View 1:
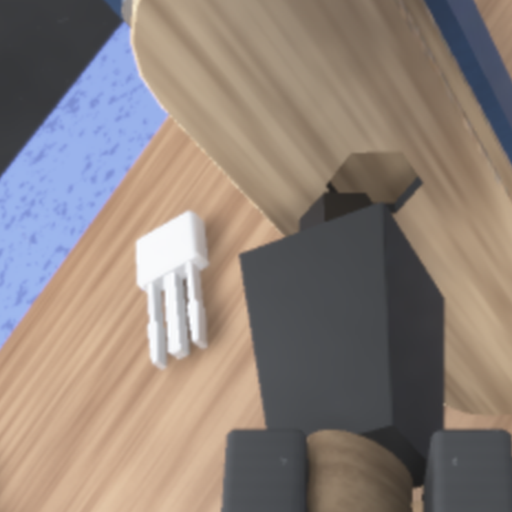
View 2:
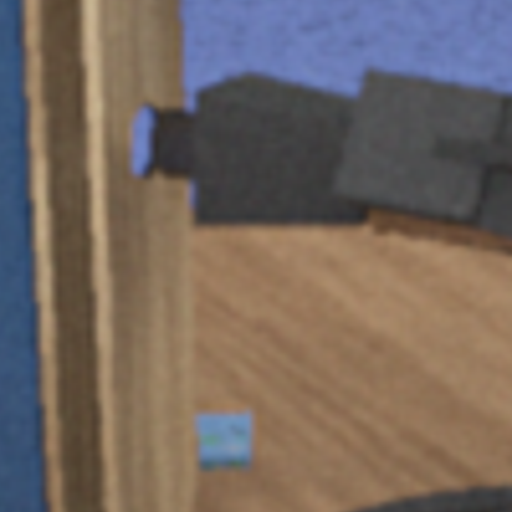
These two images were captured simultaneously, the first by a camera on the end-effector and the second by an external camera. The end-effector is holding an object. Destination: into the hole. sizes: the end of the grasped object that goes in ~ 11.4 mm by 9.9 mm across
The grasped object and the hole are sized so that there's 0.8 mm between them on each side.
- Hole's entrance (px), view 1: (374, 184)
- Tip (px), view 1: (342, 217)
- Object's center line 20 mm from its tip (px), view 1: (351, 344)
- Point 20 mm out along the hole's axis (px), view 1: (387, 304)
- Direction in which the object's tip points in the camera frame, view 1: [-0.06, -0.88, 0.48]
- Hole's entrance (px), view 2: (148, 141)
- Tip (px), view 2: (162, 142)
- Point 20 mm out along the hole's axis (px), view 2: (263, 151)
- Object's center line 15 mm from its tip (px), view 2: (249, 152)
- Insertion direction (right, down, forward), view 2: [-0.91, -0.11, 0.41]
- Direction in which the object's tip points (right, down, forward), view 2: [-0.90, -0.13, 0.41]
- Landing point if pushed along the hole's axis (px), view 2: (135, 139)
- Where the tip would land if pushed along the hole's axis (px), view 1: (339, 191)
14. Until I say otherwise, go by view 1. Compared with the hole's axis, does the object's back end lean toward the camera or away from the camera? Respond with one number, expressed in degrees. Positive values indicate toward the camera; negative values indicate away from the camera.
-1
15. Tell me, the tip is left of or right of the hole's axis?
Left
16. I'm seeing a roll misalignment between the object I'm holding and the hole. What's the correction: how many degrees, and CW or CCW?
4° CCW
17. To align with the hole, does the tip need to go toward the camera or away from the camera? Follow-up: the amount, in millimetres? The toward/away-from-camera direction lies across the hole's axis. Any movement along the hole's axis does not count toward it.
1 mm toward
